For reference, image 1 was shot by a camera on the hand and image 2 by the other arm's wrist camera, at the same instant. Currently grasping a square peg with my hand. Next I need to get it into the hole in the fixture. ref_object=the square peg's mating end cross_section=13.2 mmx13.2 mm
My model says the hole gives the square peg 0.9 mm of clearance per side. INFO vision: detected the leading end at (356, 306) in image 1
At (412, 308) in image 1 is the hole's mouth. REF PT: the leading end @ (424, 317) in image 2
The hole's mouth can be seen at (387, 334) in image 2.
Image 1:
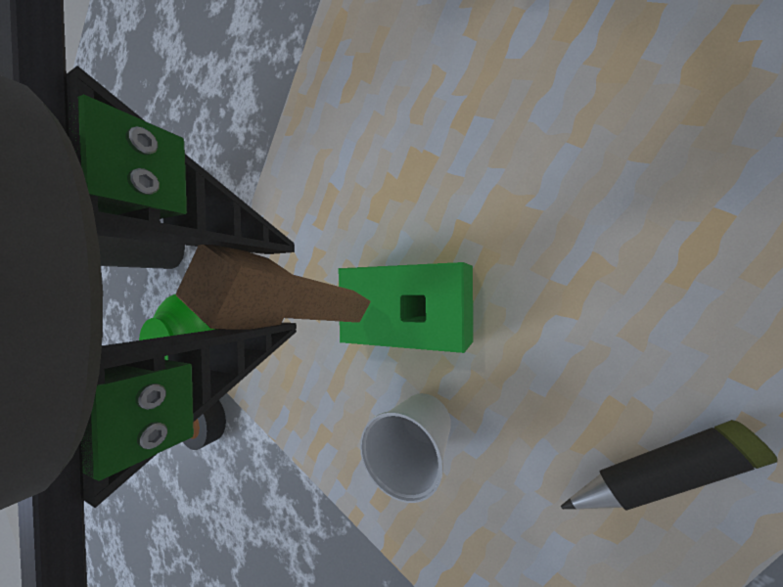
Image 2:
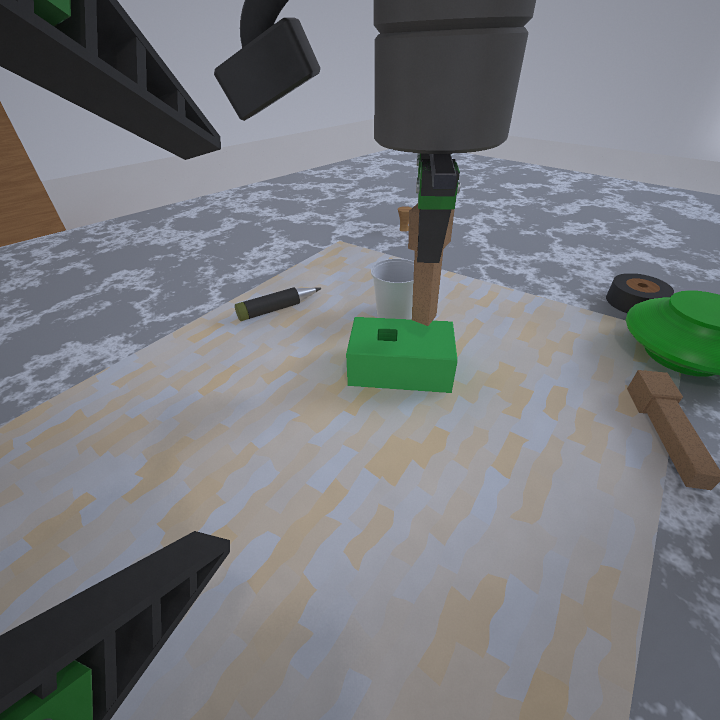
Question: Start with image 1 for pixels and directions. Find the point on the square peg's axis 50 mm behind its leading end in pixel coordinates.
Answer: (290, 295)
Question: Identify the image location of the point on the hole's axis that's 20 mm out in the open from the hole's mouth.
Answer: (398, 311)
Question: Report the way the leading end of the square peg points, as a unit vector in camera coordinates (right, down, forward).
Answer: [0.39, 0.12, 0.91]
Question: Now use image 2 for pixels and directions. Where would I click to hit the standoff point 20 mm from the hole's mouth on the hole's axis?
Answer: (387, 312)
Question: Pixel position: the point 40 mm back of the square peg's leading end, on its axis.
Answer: (427, 270)
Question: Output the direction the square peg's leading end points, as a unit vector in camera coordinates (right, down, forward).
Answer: [0.09, 0.67, 0.73]
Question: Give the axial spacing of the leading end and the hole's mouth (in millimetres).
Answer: 17.9 mm
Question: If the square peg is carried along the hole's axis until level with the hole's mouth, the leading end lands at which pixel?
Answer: (421, 338)
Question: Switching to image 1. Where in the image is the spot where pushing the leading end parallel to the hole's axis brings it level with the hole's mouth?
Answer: (371, 304)
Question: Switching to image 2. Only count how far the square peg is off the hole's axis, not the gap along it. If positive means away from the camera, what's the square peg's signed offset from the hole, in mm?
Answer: -1.8 mm
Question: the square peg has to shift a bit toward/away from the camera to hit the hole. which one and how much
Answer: away, 1.8 mm
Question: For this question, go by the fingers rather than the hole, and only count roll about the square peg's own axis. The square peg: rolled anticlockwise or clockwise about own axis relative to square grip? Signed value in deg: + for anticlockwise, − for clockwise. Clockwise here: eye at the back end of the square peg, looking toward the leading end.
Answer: -28
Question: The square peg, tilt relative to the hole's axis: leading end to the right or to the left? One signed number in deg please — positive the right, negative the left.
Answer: 2
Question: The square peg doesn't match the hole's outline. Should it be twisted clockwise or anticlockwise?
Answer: anticlockwise
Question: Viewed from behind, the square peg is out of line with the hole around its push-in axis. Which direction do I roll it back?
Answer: Counterclockwise
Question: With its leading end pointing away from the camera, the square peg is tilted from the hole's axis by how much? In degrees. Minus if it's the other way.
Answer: 9
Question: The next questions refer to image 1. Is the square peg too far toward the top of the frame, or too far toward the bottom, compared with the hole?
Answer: Too far toward the top
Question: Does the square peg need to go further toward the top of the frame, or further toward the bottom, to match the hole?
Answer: Further toward the bottom
